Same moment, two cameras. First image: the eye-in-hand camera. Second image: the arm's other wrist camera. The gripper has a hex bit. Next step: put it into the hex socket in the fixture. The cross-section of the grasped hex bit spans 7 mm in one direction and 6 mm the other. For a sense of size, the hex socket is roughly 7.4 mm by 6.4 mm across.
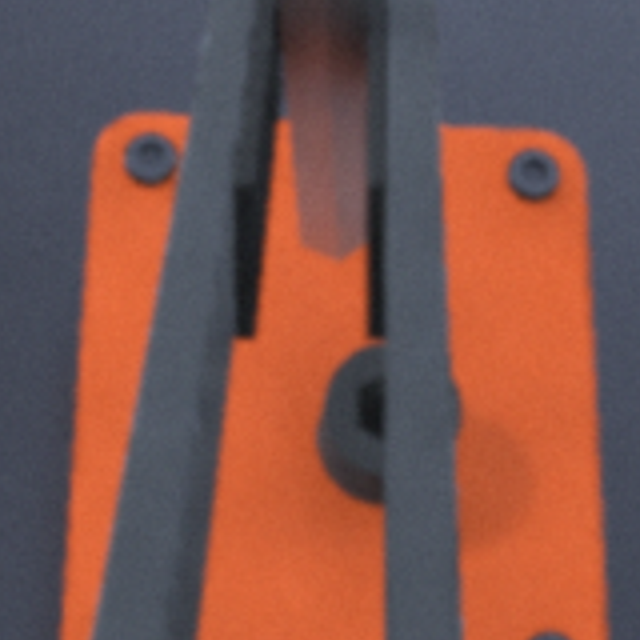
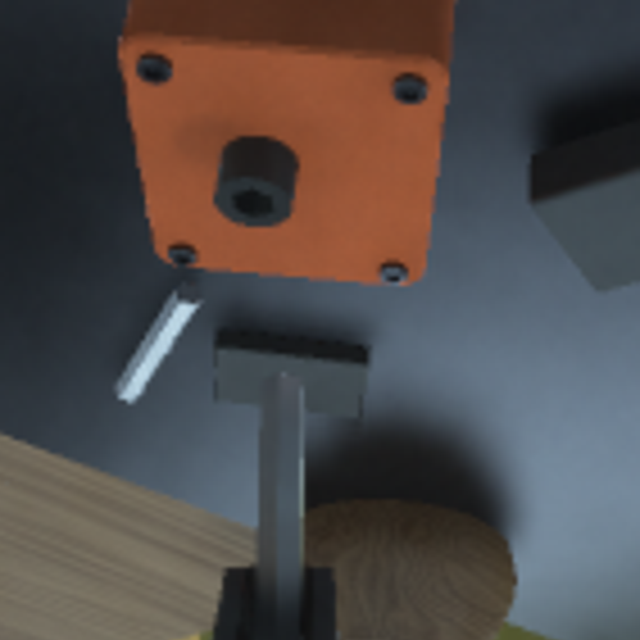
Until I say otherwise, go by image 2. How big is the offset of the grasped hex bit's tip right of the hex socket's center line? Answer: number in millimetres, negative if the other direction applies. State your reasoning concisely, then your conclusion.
Tip at (282,382), hex socket at (253,203)
Gap along the axis ≈ 28.8 mm
Pushed straight in, it lands at (303,228)
Its miss has a component of 53.2 px right
Scale that way ≈ 6.31 px/mm
Offset = 53.2 / 6.31 = 8.4 mm
So: +8.4
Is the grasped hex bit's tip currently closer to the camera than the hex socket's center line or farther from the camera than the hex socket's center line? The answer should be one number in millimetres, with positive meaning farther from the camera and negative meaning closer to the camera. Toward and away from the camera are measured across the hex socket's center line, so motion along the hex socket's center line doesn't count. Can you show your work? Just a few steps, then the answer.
Image 2: tip at (282,382), hex socket at (253,203)
Image 1: tip at (335,222), hex socket at (393,408)
Let g be the gap along the axis, d the offset away from image 2's camera, and s the offset to the right in image 2
s ≈ 8.4 mm
In image 2 it looks 25.4 mm out along the axis: 0.8 g + 0.6 d - 0.01 s = 25.4
In image 1 it looks 12.4 mm out along the axis: 0.34 g + 0.92 d - 0.17 s = 12.4
Solving: g = 28.5 mm, d = 4.5 mm
So: +4.5
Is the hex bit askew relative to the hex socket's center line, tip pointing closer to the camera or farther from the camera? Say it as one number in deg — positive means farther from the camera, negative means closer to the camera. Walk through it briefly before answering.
If it were straight, the hex bit would be seen about 60° from end-on
It's seen about 57° from end-on
Its tail end leans 60 - 57 = 3° closer to the camera, so its tip points farther from the camera
So: +3
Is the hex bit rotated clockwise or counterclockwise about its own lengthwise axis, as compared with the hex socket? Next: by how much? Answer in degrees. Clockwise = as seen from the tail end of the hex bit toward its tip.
6° counterclockwise
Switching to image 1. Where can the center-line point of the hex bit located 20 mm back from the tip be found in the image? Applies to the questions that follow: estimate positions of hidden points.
(330,129)
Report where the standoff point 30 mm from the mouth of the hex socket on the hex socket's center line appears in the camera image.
(433,282)
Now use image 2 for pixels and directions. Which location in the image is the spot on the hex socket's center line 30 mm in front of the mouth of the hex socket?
(227,367)
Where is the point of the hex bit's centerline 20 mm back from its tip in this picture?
(280,500)
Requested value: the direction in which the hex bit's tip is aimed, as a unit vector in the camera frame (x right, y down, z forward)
[0.00, -0.87, 0.50]
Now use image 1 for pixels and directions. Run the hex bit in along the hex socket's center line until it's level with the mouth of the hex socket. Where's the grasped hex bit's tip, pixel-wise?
(307,348)
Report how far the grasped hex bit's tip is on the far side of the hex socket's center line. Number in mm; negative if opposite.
+3.2
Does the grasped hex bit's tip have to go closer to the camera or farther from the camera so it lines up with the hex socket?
closer
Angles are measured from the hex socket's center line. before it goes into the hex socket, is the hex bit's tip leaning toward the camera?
no
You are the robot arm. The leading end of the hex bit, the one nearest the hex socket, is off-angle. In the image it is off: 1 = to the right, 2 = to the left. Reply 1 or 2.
1
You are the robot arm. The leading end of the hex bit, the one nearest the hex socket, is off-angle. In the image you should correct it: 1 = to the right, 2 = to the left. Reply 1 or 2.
2
